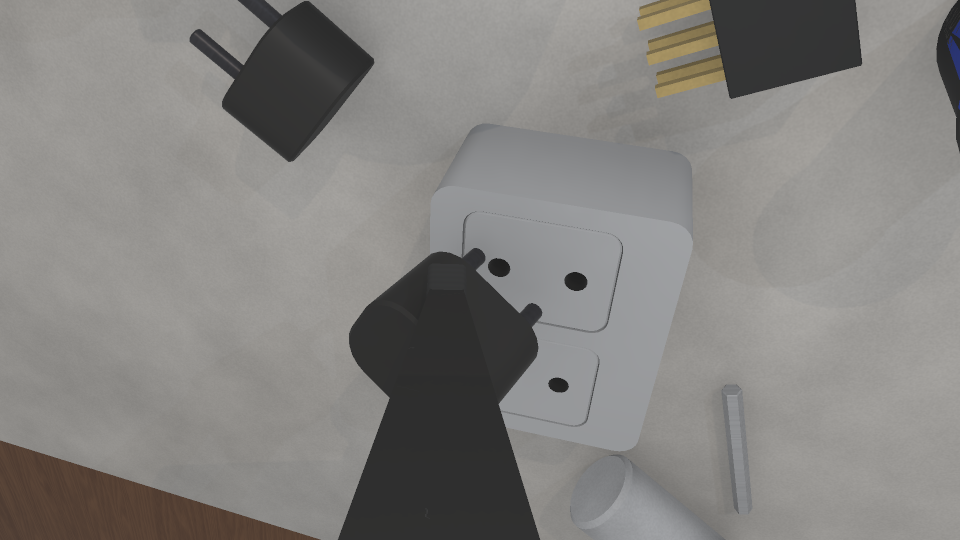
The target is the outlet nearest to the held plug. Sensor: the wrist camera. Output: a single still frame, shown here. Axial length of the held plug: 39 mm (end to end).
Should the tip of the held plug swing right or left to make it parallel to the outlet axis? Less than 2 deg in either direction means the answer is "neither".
left
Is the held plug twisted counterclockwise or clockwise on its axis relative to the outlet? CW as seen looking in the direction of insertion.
clockwise
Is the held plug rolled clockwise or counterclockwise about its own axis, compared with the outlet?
clockwise
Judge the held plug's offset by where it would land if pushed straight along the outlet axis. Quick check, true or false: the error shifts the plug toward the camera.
False
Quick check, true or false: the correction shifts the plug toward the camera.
True
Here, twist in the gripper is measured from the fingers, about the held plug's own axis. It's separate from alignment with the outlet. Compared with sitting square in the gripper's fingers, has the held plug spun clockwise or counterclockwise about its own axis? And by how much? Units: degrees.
29 deg clockwise
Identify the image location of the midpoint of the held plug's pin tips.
[507, 282]
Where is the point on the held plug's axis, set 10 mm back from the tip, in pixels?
[485, 303]
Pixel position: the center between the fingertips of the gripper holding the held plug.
[445, 348]
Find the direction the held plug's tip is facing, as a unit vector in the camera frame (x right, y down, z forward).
[0.51, -0.48, 0.71]
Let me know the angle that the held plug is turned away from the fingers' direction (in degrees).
32
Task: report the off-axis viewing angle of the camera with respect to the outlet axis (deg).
37
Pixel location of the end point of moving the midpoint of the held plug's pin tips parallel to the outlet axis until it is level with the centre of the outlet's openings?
[509, 274]
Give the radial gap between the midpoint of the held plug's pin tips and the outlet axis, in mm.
7
